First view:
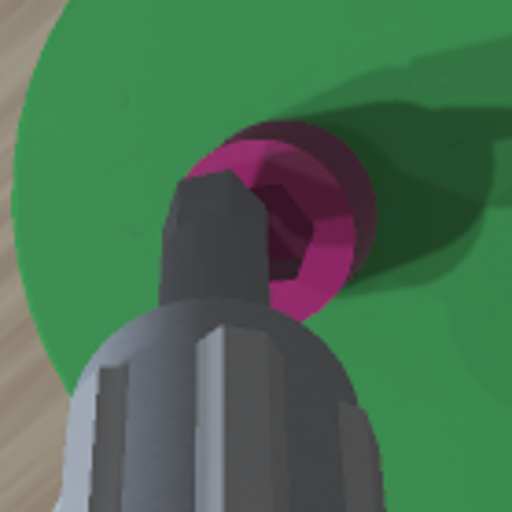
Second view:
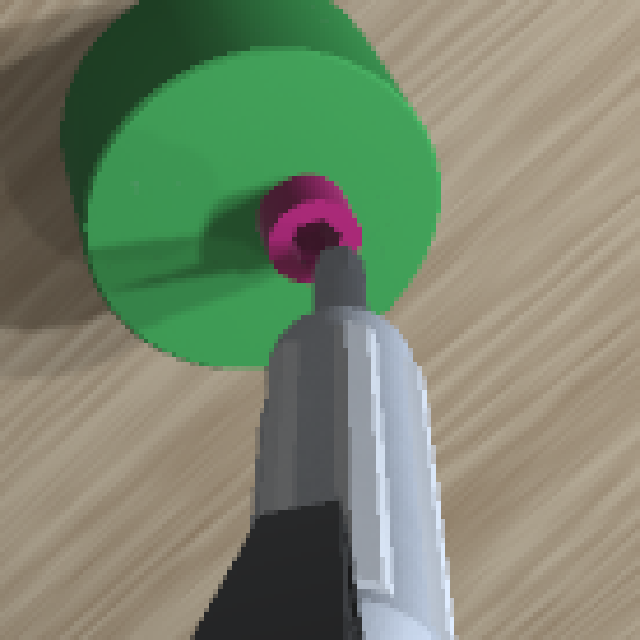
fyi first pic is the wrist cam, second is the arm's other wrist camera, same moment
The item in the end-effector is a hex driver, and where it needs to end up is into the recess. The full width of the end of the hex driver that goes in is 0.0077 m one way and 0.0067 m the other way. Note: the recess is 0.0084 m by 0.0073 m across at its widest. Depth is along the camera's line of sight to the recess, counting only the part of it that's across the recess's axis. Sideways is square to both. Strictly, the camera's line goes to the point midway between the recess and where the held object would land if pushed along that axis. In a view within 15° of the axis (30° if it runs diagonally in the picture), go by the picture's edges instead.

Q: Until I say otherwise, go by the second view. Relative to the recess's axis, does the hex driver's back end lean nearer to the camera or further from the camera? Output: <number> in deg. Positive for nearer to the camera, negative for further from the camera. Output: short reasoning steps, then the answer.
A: Leading end at x=338, y=266
50 mm back along its center line: x=342, y=413
If it were straight, that would be at x=433, y=466
The difference has a component of 76.2 px nearer to the camera
At about 6.35 px/mm, that's 76.2 / 6.35 = 12.0 mm
Its back end leans asin(12.0 / 50) = 14° that way, so its leading end points further from the camera
So: 14
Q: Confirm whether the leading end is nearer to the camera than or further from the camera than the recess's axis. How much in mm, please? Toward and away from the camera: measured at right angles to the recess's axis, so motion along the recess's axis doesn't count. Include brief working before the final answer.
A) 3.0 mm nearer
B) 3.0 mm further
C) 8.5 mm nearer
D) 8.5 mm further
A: The second view: leading end at x=338, y=266, recess at x=315, y=242
The first view: leading end at x=214, y=214, recess at x=261, y=235
Let g be the gap along the axis, d the offset away from the second view's camera, and s the offset to the right in the second view
s ≈ 1.7 mm
In the second view it looks 4.7 mm out along the axis: 0.53 g + 0.85 d - 0.01 s = 4.7
In the first view it looks -3.4 mm across the axis (down is positive): -0.93 d - 0.37 s = -3.4
Solving: g = 4.1 mm, d = 3.0 mm
So: B
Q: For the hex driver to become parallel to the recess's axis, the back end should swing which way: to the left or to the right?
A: right
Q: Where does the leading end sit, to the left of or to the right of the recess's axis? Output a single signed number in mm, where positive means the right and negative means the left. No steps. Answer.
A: 1.7
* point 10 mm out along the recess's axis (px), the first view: x=231, y=262
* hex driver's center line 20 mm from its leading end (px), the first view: x=214, y=320
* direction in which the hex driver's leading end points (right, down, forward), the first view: [0.01, -0.51, 0.86]
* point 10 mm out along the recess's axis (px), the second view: x=330, y=276
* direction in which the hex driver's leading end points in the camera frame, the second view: [0.01, -0.51, 0.86]
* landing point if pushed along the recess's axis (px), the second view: x=332, y=253
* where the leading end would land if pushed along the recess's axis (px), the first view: x=226, y=204
